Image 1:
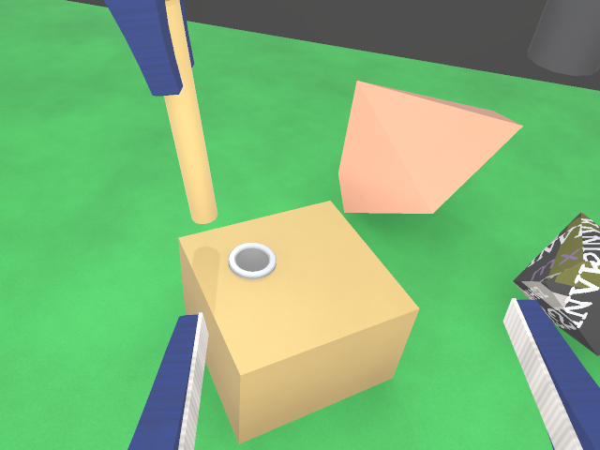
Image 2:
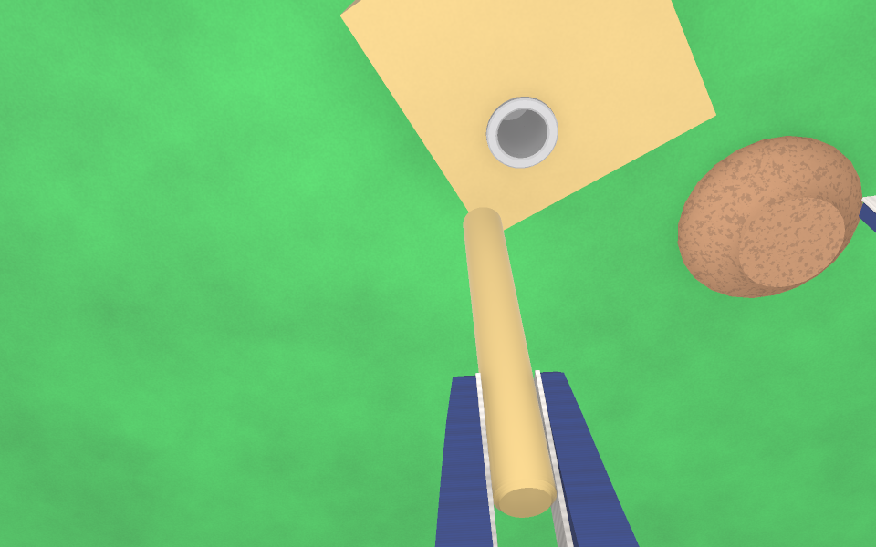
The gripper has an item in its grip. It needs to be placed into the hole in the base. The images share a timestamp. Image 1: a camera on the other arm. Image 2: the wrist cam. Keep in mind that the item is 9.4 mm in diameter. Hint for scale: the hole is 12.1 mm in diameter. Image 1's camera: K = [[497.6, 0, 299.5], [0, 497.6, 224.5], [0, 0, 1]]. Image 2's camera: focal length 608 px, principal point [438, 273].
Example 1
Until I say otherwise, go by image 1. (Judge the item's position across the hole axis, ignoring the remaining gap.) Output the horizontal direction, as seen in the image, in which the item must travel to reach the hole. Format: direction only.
right
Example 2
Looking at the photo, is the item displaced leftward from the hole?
Yes
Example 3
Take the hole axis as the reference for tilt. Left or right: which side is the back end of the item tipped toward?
Left
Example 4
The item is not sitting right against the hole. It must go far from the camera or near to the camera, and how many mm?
Near to the camera, by 13.3 mm.
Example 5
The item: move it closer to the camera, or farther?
Closer
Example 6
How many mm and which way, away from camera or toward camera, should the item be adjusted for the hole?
13.3 mm toward the camera.
